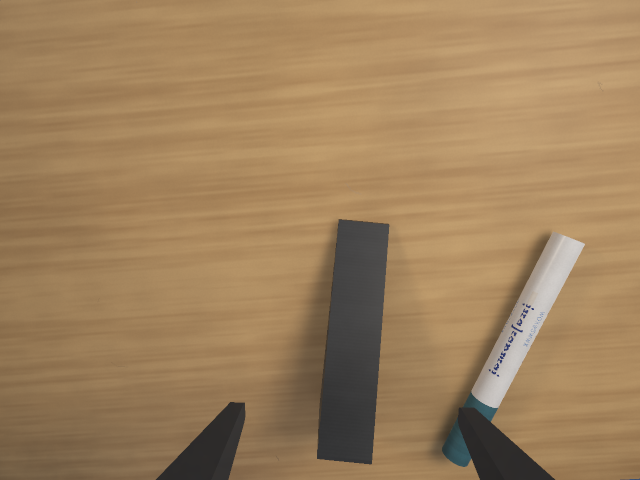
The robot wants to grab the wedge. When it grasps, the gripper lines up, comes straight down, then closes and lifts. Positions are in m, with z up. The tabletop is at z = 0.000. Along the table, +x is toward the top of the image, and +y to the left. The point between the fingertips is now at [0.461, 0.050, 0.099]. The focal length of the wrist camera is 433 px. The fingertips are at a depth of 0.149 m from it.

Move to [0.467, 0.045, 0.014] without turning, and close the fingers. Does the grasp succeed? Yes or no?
Yes

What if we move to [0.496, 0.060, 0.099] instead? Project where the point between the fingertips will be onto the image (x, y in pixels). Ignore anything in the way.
[323, 316]

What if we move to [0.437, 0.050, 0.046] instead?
[345, 392]
